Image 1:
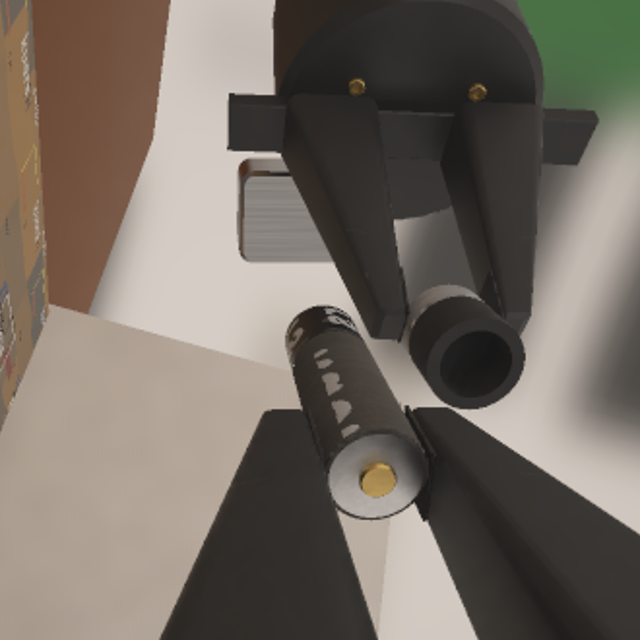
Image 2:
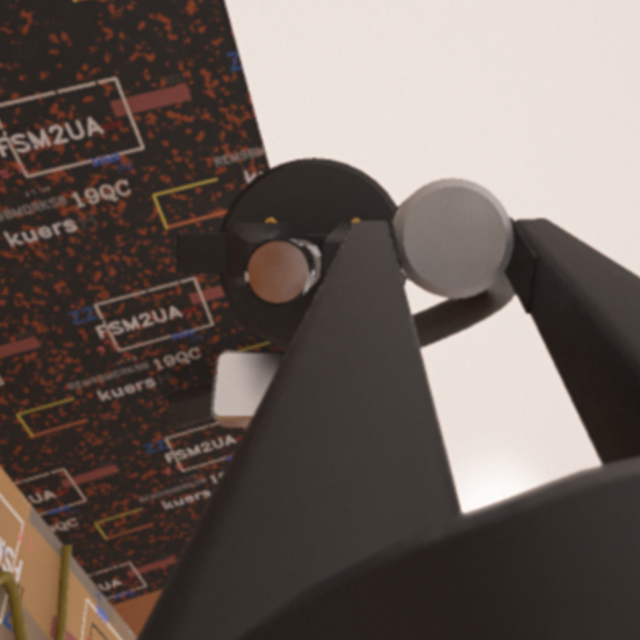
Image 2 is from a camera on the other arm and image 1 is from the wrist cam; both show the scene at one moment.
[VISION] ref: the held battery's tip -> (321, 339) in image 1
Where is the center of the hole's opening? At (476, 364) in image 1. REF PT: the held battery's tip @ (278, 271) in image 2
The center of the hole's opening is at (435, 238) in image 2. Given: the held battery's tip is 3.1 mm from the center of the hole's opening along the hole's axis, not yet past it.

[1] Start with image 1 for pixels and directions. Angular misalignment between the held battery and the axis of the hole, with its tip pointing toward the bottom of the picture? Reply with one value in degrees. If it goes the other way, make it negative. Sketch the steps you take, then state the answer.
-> Tip at (321, 339)
50 mm back along its center line: (376, 477)
If it were straight, that would be at (376, 477)
The difference has a component of 0.0 px toward the top of the picture
At about 6.49 px/mm, that's 0.0 / 6.49 = 0.0 mm
Its tail end leans asin(0.0 / 50) = 0° that way
=> 0

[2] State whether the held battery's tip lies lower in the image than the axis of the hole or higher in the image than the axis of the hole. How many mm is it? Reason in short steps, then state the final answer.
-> Tip at (321, 339), hole at (476, 364)
Gap along the axis ≈ 3.1 mm
Pushed straight in, it lands at (318, 333)
Its miss has a component of 35.6 px toward the top of the picture
Scale that way ≈ 4.6 px/mm
Offset = 35.6 / 4.6 = 7.7 mm
=> Higher, 7.7 mm

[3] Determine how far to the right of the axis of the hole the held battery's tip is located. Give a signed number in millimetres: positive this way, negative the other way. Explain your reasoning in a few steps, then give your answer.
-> Tip at (321, 339), hole at (476, 364)
Gap along the axis ≈ 3.1 mm
Pushed straight in, it lands at (318, 333)
Its miss has a component of 160.0 px left
Scale that way ≈ 4.87 px/mm
Offset = 160.0 / 4.87 = 32.9 mm
=> -32.9
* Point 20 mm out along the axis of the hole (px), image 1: (513, 408)
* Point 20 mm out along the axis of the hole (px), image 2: (424, 239)
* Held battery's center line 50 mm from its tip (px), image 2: (298, 264)
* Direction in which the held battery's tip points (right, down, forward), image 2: [0.00, -0.09, -1.00]
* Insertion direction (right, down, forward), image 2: [0.00, -0.09, -1.00]
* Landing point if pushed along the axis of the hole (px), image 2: (276, 272)
